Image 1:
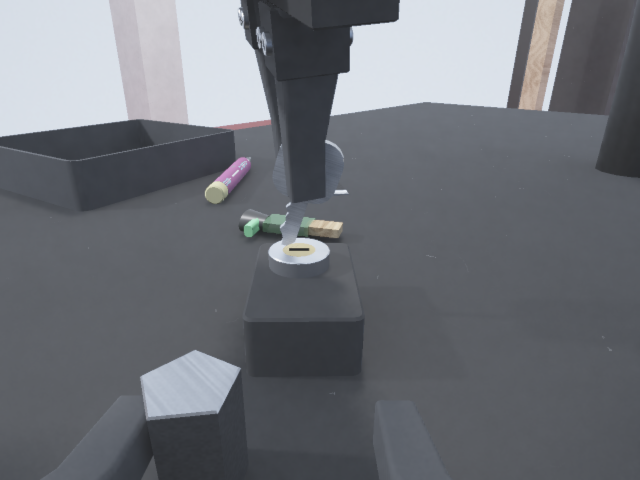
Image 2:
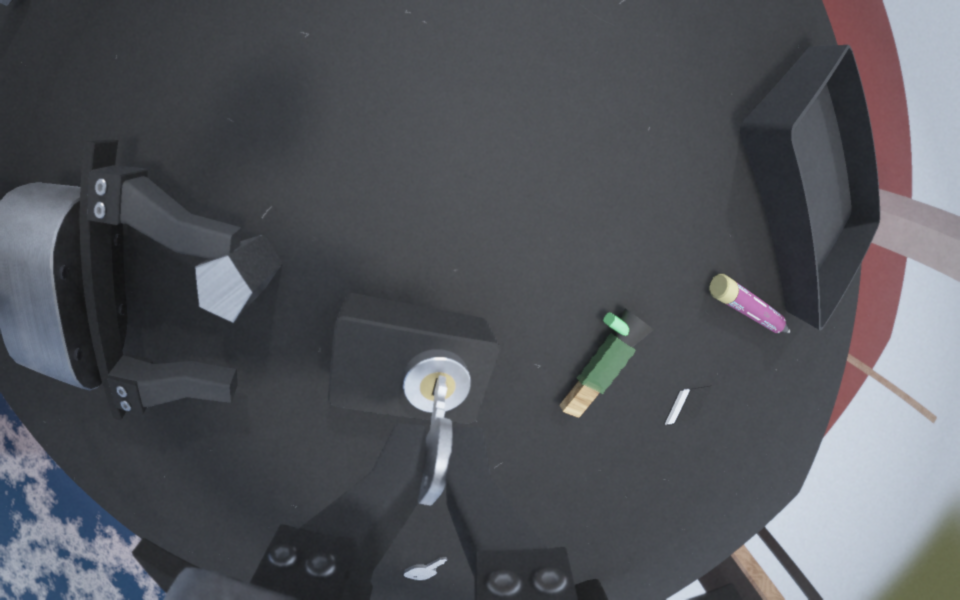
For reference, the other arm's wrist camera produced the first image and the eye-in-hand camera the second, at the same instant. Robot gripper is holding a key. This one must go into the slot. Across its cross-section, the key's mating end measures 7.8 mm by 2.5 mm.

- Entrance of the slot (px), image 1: (299, 249)
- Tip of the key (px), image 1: (284, 243)
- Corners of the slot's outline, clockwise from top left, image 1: (289, 248), (309, 248), (309, 251), (288, 251)
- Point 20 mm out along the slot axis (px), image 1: (298, 204)
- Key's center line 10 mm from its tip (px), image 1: (290, 223)
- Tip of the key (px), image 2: (441, 378)
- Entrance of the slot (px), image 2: (437, 387)
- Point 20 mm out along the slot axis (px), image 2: (443, 422)
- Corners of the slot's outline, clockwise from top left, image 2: (435, 377), (444, 378), (439, 396), (431, 395)
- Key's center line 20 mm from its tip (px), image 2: (437, 424)
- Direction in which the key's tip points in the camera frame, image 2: [0.00, -0.59, 0.80]
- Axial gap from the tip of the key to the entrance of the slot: 2.8 mm
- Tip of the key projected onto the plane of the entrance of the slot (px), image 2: (441, 373)
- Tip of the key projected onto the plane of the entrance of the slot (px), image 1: (284, 249)
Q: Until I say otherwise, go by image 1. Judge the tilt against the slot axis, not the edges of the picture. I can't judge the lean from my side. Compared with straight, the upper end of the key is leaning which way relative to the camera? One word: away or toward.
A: toward
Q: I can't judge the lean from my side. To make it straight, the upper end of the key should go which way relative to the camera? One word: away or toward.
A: away
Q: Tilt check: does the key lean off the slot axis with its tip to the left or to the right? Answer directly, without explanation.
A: Left
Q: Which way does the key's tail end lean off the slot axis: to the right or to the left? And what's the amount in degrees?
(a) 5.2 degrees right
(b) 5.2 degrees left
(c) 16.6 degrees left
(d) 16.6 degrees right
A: d
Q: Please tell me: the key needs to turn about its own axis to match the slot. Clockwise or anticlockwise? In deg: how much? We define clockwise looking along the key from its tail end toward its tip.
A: 3.0 degrees anticlockwise
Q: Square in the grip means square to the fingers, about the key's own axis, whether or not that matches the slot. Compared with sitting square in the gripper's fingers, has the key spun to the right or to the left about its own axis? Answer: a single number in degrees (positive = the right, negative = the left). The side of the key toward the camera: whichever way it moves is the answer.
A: -19.5
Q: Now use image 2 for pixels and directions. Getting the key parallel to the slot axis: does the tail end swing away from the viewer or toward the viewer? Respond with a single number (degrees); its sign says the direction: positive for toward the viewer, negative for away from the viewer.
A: 13.3
